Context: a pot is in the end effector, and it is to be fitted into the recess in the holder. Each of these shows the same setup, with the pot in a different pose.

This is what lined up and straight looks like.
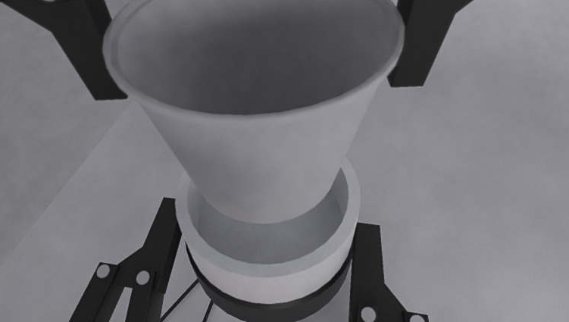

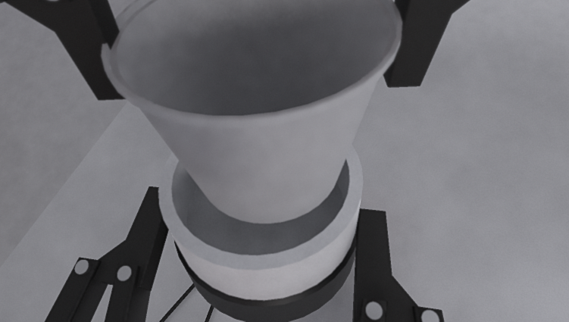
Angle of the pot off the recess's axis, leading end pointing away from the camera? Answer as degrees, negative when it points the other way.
0
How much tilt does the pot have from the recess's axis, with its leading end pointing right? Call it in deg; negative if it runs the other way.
0
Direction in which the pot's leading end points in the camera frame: [0.07, 0.68, 0.73]
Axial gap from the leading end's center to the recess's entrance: 0.8 mm

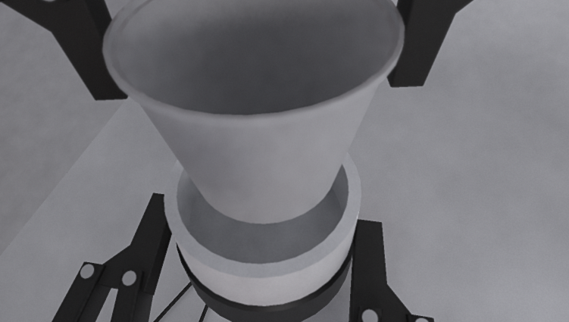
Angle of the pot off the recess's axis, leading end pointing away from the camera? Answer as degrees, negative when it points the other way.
0
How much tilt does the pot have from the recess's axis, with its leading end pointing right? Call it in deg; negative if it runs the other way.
0
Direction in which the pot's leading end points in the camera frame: [0.04, 0.68, 0.73]
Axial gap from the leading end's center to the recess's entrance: 7.0 mm

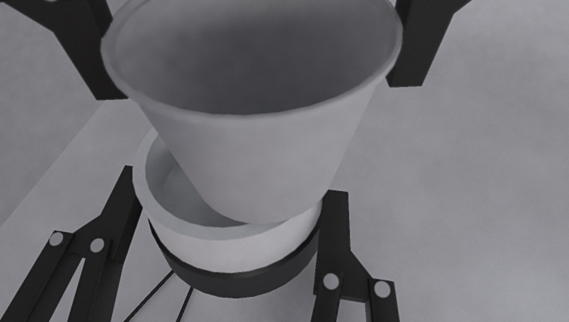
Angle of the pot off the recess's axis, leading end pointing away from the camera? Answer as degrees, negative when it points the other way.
0
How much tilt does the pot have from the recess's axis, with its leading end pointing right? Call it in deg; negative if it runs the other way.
0
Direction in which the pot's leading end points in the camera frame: [0.03, 0.68, 0.73]
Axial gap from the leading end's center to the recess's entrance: 0.9 mm

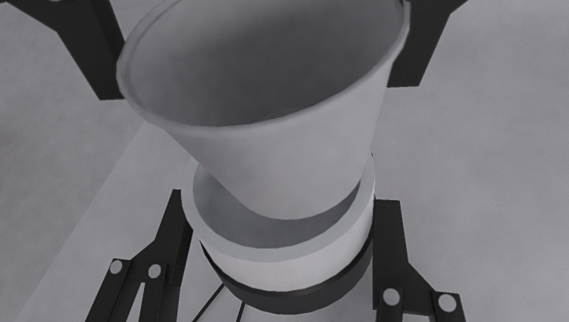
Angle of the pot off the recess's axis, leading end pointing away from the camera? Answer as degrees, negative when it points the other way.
+2
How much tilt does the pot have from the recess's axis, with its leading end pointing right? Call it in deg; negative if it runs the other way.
+3
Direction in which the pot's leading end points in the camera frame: [0.21, 0.64, 0.74]
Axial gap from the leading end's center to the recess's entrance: 4.5 mm

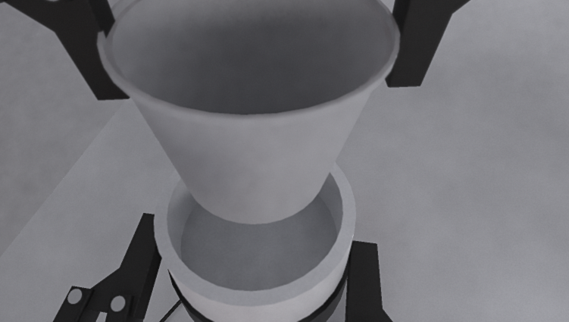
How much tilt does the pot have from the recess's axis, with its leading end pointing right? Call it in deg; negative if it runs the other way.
-3
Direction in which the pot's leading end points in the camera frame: [-0.02, 0.69, 0.73]
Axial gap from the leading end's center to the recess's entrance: 9.3 mm

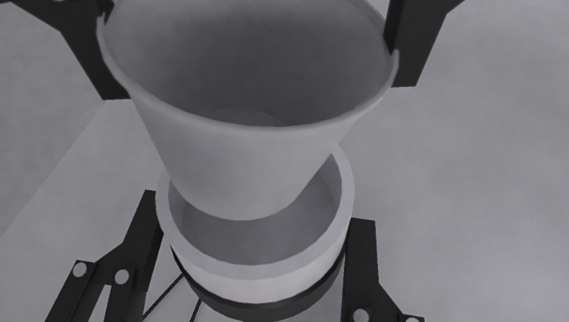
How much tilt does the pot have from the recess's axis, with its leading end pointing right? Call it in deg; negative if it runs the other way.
-10
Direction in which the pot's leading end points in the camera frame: [-0.14, 0.64, 0.75]
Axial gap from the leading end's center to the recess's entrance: 5.6 mm

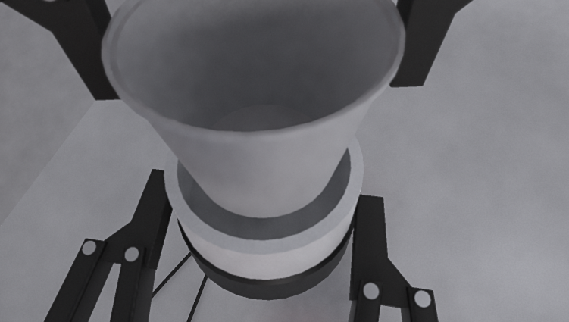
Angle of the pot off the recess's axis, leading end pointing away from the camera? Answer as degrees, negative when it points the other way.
0
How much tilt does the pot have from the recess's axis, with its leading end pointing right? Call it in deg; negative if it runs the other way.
0
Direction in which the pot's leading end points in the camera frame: [0.03, 0.62, 0.78]
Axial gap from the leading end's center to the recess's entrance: 0.2 mm
